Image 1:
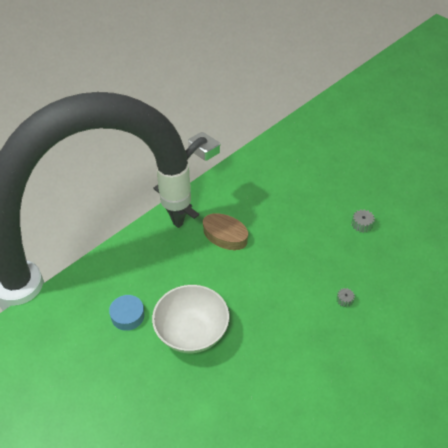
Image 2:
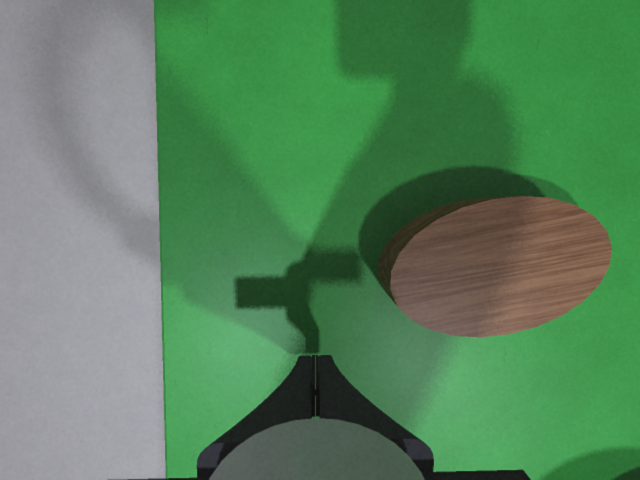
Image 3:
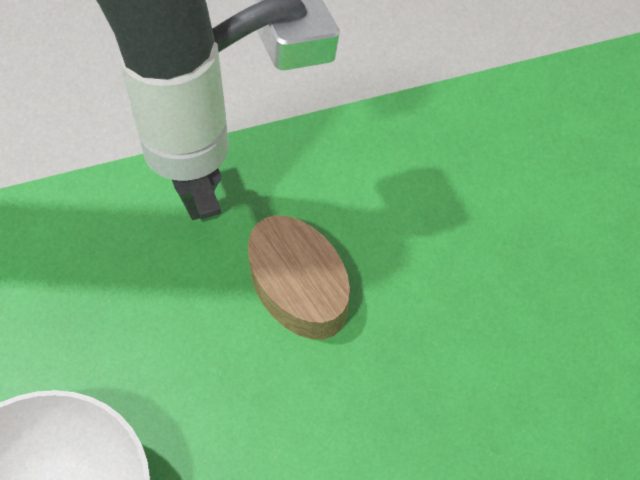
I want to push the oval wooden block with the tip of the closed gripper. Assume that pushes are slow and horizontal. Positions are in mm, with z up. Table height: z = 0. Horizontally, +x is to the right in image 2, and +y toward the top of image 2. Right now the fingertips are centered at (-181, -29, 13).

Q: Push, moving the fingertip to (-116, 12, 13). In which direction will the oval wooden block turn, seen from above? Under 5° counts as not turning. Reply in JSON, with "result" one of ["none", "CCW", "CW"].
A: {"result": "none"}
